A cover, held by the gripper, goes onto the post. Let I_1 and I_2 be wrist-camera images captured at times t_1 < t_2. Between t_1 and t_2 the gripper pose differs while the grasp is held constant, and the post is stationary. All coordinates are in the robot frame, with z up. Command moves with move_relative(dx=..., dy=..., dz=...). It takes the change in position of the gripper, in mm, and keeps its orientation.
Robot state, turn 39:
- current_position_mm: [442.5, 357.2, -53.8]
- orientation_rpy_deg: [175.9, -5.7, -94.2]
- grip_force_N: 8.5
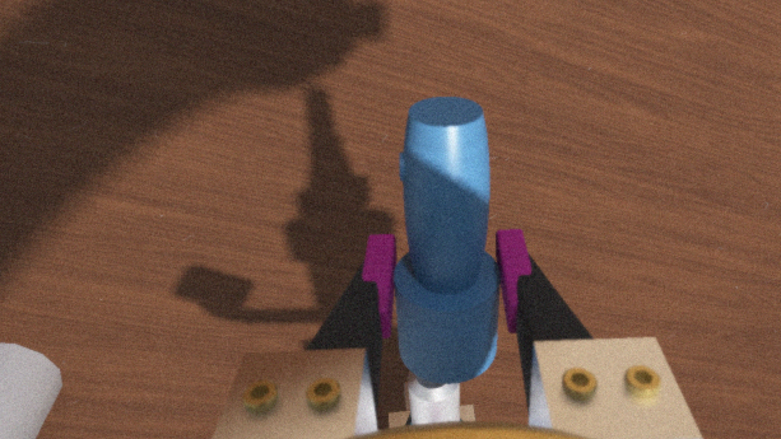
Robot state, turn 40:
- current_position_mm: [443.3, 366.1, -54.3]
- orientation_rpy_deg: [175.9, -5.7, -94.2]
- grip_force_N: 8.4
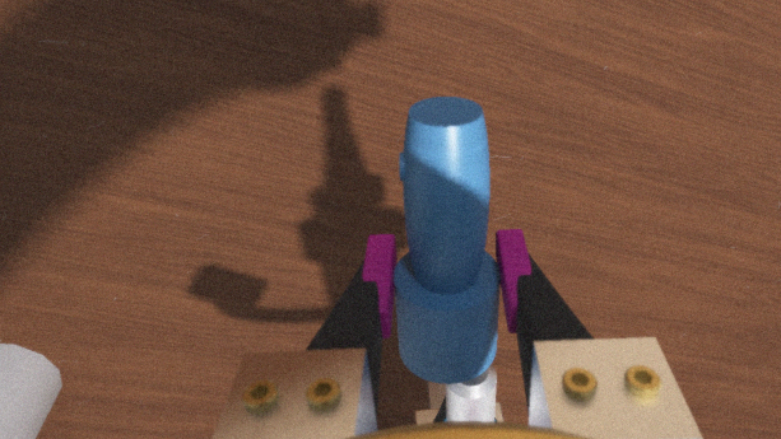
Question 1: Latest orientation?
[175.9, -5.7, -94.2]

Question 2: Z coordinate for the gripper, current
-54.3

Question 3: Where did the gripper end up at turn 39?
[442.5, 357.2, -53.8]
